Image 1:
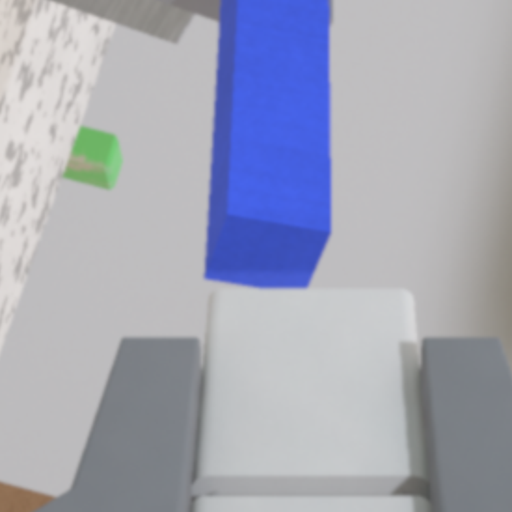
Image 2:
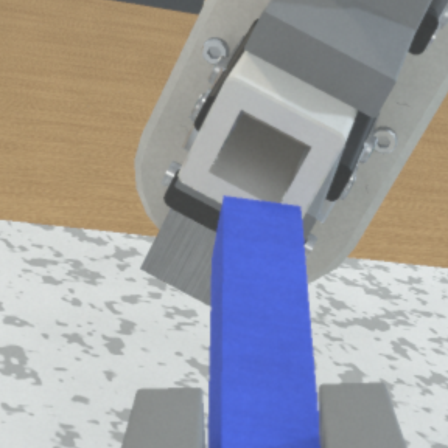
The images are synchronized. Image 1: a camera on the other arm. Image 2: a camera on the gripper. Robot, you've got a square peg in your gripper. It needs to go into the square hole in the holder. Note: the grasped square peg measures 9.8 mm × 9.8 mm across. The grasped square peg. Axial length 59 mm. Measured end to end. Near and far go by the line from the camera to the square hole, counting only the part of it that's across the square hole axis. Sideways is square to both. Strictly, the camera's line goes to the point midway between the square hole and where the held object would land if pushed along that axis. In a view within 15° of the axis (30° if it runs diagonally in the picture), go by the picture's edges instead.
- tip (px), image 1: [266, 256]
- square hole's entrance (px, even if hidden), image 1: [310, 365]
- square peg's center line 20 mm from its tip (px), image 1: [270, 100]
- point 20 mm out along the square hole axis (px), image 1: [310, 231]
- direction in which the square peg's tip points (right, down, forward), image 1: [0.00, 0.69, -0.72]
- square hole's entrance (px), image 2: [259, 159]
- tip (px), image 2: [255, 233]
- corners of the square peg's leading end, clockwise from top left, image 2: [223, 195], [301, 206], [286, 269], [211, 259]
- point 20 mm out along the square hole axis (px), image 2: [224, 226]
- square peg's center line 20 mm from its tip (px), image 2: [258, 329]
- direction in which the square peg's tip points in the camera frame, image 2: [0.00, -0.49, 0.87]
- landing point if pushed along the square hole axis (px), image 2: [272, 197]
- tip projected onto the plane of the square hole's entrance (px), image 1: [263, 330]
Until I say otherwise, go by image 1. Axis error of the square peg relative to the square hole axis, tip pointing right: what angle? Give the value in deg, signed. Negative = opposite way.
0
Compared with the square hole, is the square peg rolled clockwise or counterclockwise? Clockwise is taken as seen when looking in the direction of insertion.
counterclockwise
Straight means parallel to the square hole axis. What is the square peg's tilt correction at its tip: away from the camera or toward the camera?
The tip needs 14° toward the camera.
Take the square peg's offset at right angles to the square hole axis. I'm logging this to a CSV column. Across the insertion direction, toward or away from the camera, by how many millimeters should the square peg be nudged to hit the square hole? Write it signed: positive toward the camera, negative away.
-3.8
